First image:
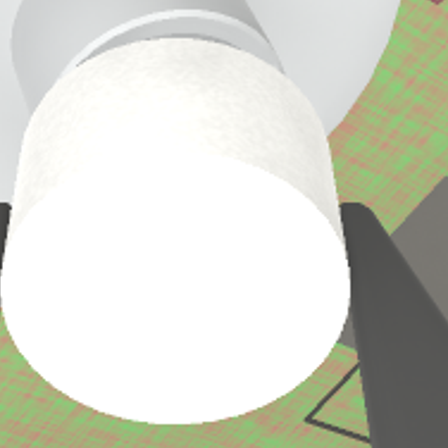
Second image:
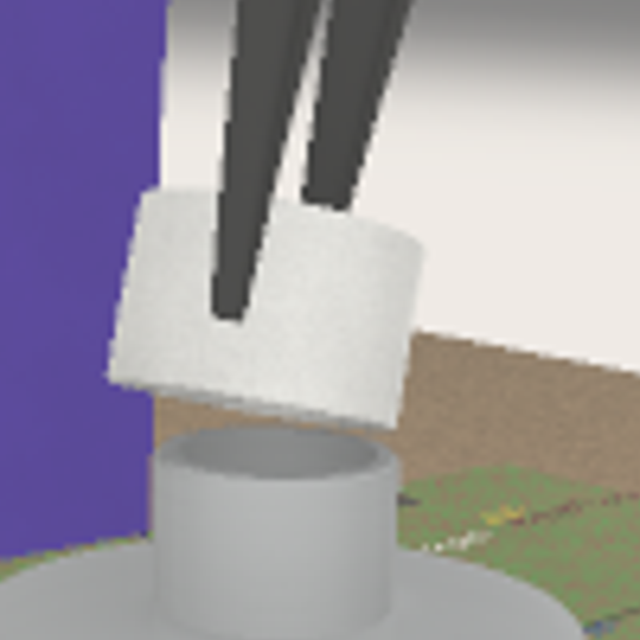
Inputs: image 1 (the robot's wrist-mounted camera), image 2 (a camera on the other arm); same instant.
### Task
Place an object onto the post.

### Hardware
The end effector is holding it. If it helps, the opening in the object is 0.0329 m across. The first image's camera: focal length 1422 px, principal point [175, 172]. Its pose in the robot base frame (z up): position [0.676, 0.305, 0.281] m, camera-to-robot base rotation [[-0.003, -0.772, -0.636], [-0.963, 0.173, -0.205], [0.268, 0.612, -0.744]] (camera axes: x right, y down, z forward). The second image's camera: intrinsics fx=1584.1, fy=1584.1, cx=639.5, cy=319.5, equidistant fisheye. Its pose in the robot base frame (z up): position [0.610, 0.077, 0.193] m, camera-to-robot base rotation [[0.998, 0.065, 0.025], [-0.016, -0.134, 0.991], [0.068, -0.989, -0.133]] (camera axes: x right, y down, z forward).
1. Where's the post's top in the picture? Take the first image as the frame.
[167, 122]
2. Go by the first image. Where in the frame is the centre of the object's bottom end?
[175, 172]
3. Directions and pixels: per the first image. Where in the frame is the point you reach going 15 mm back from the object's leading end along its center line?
[175, 248]
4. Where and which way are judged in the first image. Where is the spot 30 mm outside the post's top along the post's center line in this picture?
[241, 287]
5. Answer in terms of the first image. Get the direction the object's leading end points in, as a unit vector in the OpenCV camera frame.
[0.00, -0.57, 0.82]
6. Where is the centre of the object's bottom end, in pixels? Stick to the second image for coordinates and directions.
[250, 406]
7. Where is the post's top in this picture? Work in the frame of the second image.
[276, 450]
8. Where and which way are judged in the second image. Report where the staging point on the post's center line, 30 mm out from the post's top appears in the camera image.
[285, 213]
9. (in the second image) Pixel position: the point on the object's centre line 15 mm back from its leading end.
[271, 290]
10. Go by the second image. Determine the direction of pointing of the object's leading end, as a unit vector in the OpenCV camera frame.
[-0.15, 0.98, -0.14]
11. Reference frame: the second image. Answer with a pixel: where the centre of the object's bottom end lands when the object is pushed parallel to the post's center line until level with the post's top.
[249, 447]
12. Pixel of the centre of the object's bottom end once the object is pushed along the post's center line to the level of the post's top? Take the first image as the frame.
[163, 146]
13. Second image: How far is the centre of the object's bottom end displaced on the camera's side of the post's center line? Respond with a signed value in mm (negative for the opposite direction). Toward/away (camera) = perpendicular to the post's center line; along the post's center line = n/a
-1.3
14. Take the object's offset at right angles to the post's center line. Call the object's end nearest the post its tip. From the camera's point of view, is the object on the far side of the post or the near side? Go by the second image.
The far side
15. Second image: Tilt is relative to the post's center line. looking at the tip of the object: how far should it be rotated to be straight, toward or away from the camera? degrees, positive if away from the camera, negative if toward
+14.2°
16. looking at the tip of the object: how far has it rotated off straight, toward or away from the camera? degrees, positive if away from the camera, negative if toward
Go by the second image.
-14.2°
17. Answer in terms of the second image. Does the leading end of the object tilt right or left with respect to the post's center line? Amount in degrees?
8.2° left
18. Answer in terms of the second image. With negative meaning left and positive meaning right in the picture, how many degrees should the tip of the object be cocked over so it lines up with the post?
8.2°
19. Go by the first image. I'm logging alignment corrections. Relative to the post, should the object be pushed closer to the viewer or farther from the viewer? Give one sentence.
It should be pushed closer to the viewer.
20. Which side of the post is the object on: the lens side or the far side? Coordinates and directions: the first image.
the far side
